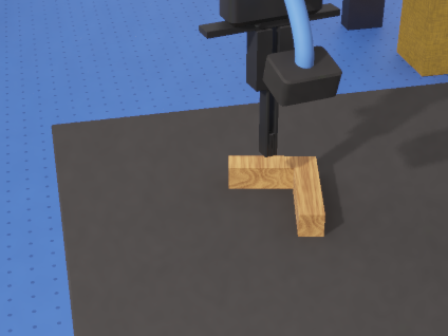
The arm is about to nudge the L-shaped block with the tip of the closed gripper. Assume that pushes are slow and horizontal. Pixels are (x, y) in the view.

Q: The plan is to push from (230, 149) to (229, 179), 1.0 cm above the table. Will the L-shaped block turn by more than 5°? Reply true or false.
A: true
